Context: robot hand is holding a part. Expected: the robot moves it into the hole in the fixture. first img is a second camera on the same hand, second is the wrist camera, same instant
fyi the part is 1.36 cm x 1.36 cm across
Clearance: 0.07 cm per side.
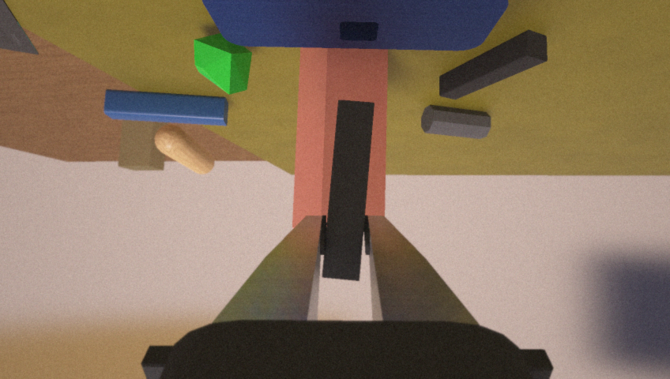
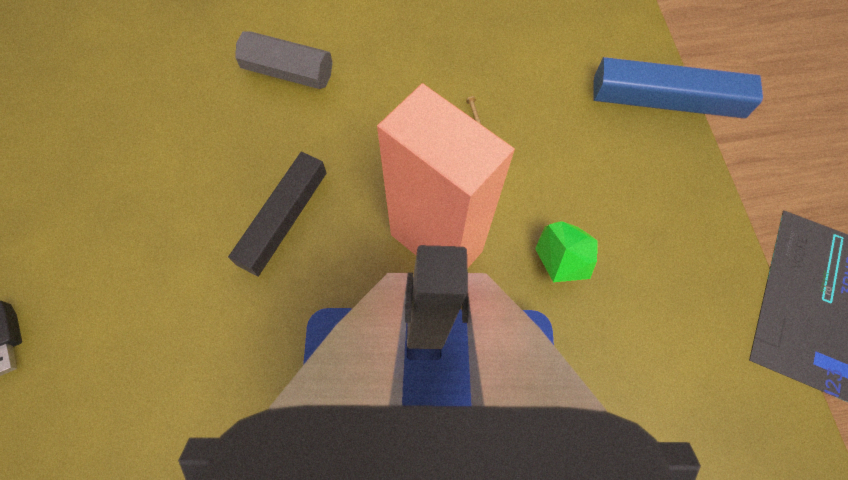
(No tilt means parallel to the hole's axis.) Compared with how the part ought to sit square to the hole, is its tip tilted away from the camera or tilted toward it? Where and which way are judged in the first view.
Toward it
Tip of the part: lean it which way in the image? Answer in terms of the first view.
Left
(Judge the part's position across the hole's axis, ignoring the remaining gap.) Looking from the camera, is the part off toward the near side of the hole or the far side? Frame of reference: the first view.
Near side
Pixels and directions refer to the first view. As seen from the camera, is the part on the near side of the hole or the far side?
near
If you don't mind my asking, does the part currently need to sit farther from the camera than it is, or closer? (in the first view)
farther
